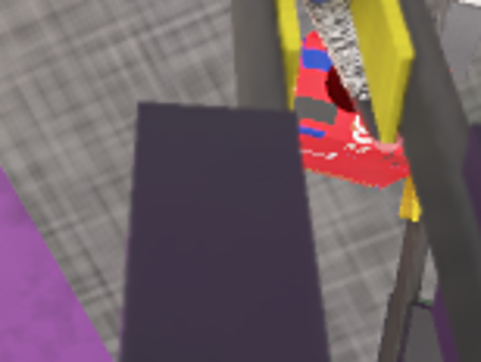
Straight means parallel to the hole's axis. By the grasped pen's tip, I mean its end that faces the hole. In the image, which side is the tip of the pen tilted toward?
Right
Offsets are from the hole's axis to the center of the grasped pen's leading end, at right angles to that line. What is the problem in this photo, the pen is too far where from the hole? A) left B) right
B
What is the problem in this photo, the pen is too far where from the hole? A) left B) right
B
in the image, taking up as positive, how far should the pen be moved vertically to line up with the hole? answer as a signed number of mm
+13 mm
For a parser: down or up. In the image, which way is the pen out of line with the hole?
down
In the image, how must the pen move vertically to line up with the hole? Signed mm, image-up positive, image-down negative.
+13 mm
